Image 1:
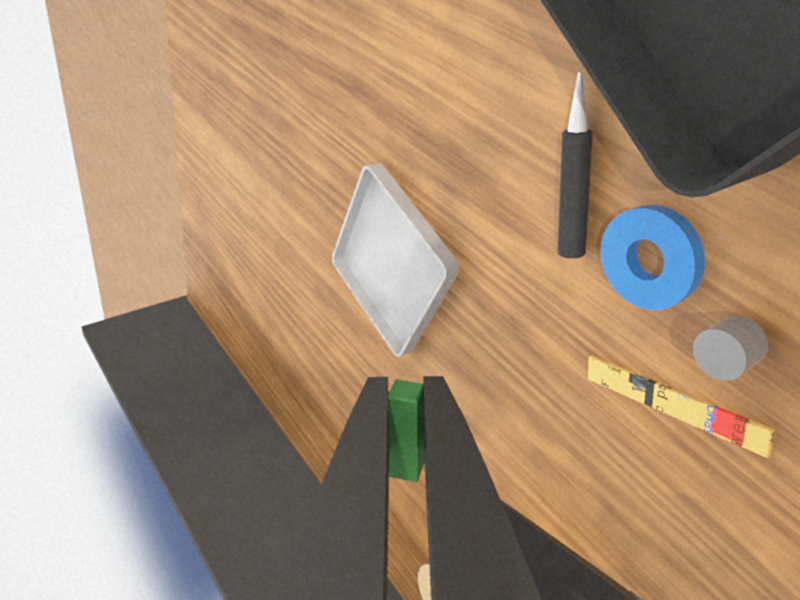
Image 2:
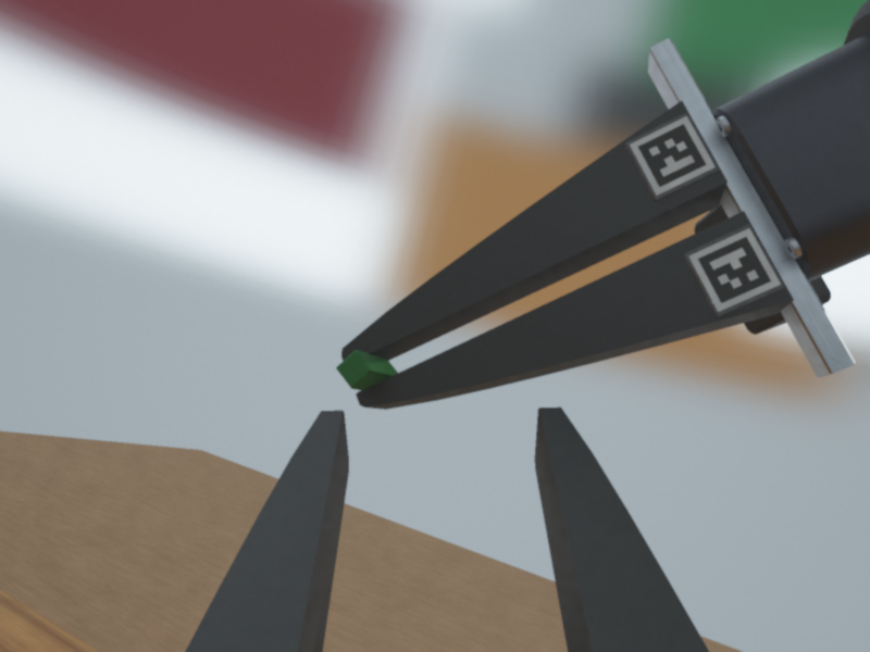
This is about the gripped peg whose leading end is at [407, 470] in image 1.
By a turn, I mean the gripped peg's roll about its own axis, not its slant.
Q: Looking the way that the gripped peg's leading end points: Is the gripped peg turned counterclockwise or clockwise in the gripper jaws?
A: clockwise
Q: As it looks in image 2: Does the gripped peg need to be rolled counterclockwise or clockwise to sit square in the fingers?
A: clockwise
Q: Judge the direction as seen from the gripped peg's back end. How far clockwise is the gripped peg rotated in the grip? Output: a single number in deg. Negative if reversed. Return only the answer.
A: +17
